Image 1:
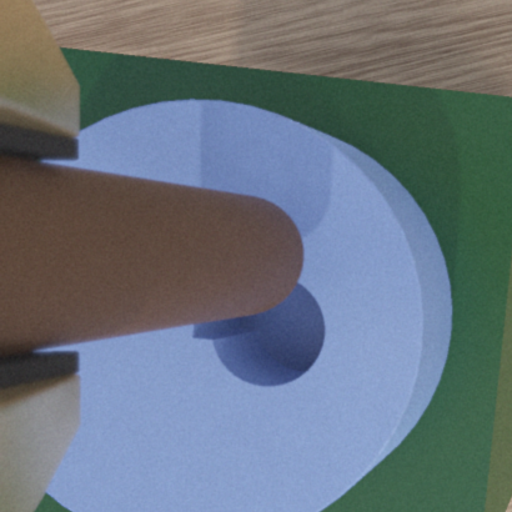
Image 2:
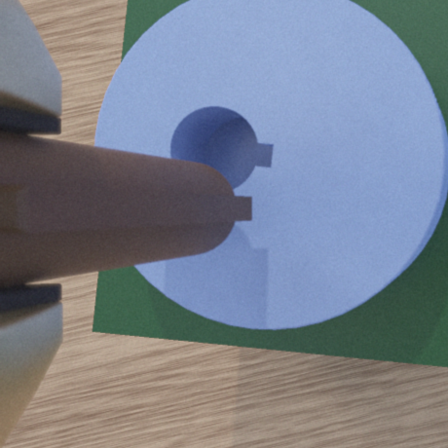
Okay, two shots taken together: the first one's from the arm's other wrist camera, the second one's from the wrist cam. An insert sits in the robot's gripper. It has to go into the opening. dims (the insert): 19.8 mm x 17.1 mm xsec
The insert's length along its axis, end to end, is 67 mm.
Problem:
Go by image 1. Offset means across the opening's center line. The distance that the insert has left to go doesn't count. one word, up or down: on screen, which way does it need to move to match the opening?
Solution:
down

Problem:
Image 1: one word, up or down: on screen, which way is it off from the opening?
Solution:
up

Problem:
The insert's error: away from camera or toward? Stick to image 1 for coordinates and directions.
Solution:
Toward the camera.

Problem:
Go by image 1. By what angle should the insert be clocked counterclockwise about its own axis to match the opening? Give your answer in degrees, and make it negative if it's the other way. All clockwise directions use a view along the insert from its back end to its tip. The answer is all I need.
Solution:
-6
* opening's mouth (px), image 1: (268, 330)
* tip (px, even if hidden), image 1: (245, 255)
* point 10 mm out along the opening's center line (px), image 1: (242, 336)
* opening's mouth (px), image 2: (214, 149)
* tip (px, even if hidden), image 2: (191, 208)
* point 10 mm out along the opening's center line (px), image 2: (194, 145)
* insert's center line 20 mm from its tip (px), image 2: (139, 208)
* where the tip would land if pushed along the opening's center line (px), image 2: (211, 208)
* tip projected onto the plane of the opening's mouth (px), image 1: (271, 255)
